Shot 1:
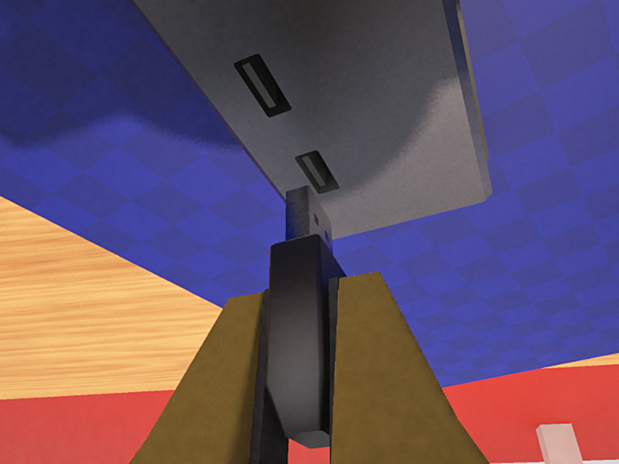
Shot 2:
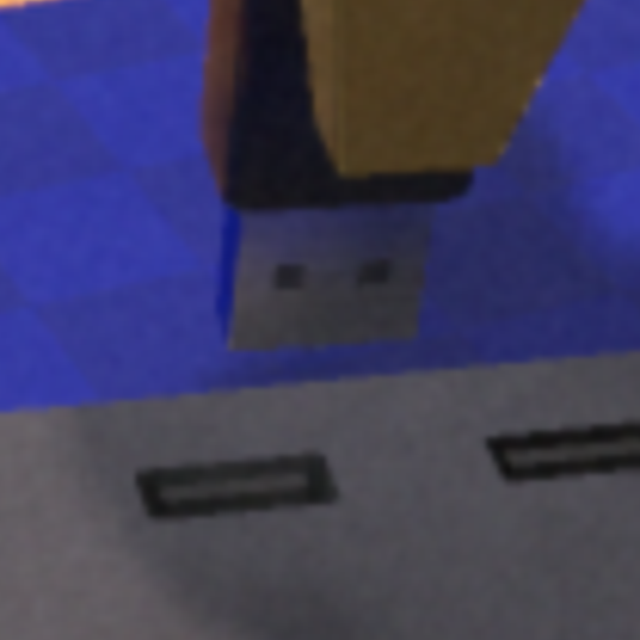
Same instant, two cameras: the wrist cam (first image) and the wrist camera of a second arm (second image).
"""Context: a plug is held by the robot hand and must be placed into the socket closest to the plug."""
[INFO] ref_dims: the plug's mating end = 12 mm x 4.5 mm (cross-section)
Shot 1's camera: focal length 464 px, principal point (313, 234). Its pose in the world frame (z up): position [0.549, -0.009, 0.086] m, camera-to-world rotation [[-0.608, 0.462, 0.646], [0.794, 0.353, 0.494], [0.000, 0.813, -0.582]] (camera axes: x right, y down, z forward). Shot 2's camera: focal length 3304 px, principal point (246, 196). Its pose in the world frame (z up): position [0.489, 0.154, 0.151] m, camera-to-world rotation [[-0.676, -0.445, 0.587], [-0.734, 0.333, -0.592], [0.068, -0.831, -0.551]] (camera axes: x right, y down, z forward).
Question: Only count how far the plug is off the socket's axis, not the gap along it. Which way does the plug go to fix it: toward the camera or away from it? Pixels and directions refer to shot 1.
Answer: Away from the camera, 3.8 mm.
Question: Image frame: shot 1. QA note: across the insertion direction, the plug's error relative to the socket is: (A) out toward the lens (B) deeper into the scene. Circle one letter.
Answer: A
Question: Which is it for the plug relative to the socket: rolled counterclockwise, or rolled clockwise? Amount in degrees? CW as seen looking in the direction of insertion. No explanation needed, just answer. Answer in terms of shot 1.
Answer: 2 deg clockwise
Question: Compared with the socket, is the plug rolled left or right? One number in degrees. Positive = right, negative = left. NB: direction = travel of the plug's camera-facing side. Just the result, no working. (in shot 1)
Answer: +2
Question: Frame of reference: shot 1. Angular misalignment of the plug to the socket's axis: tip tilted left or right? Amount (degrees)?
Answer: 1 deg left
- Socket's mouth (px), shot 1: (318, 173)
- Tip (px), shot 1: (309, 207)
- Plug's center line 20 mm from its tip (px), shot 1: (311, 301)
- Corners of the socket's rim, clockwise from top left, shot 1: (293, 157), (317, 149), (340, 188), (318, 194)
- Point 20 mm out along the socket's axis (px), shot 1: (318, 253)
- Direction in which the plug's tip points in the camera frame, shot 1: [-0.02, -0.81, 0.59]
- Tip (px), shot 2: (315, 326)
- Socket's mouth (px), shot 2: (237, 486)
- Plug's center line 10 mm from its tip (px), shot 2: (330, 195)
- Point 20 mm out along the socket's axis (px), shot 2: (259, 228)
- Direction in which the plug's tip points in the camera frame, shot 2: [-0.08, 0.82, 0.57]
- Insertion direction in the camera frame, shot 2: [-0.07, 0.83, 0.55]
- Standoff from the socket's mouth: 12.1 mm
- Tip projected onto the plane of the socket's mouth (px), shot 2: (300, 479)
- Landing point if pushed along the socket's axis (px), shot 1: (309, 160)
